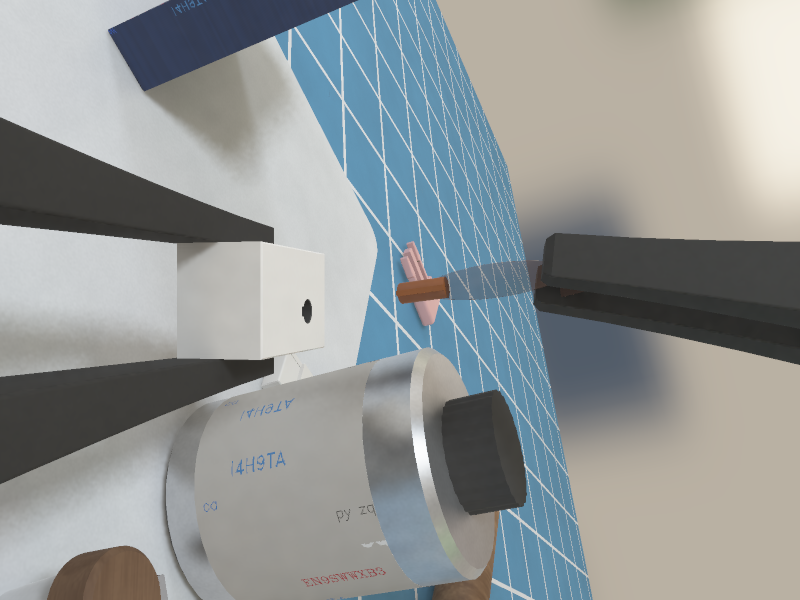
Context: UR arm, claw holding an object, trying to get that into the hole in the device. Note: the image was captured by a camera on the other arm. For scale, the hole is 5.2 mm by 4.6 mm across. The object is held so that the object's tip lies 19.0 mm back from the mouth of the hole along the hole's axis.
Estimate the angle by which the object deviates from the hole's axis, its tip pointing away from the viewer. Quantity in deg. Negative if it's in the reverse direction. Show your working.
If it were straight, the object would be seen about 77° from end-on
It's seen about 71° from end-on
Its rear end leans 77 - 71 = 6° toward the viewer, so its tip points away from the viewer
Final answer: 6
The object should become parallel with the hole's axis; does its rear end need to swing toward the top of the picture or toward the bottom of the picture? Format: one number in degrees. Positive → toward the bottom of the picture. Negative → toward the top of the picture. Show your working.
Tip at (400, 293)
20 mm back along its center line: (502, 279)
If it were straight, that would be at (504, 293)
The difference has a component of 13.7 px toward the top of the picture
At about 5.4 px/mm, that's 13.7 / 5.4 = 2.5 mm
Its rear end leans asin(2.5 / 20) = 7° that way, so its tip points toward the bottom of the picture
Final answer: 7
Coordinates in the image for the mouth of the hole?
(307, 311)
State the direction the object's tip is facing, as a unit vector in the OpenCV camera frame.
[-0.94, 0.13, 0.33]
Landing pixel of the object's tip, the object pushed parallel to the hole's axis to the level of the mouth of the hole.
(307, 293)
